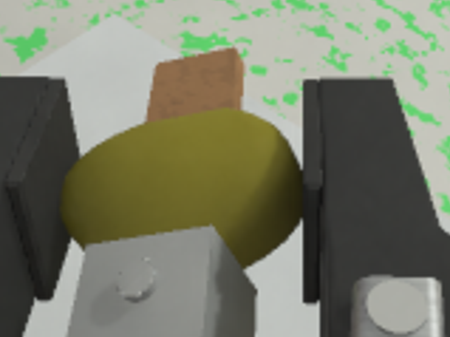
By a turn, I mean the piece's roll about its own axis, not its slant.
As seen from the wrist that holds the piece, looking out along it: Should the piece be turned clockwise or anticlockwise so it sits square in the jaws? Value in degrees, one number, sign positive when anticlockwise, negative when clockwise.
-17
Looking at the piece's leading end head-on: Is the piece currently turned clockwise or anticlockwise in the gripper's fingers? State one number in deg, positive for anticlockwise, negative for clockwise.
-17
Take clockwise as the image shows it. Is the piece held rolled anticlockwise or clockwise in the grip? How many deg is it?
17° anticlockwise
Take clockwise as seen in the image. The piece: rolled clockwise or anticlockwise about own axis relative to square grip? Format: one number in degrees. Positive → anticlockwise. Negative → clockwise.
17
